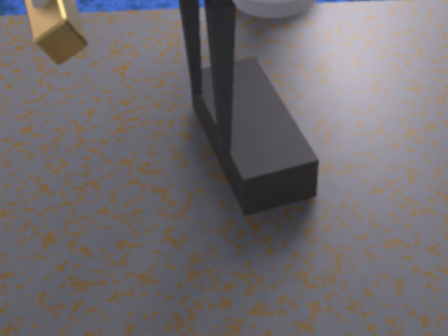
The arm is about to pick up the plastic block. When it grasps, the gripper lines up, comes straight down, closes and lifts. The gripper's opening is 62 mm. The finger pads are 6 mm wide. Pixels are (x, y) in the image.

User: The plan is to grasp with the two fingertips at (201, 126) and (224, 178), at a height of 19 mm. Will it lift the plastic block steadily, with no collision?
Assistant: No.
